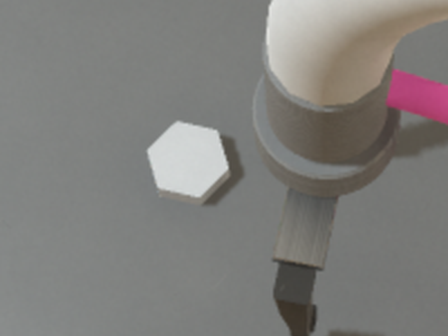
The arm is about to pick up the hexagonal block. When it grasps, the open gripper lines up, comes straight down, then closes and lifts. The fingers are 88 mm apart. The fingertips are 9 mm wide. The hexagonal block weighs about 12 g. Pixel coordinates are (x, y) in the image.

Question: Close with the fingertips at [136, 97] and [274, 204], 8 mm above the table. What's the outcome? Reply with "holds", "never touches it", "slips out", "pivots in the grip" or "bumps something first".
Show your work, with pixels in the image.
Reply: Way in: clear.
The fingers overlap it by 4 mm from their tips.
Width at the pads: 35 mm
Once gripped, the pads press on it head-on.
Weight: about 12 g
Center of mass: [188, 163], 10 mm horizontally from the middle of where it's gripped
The pads can hold that.
Answer: holds
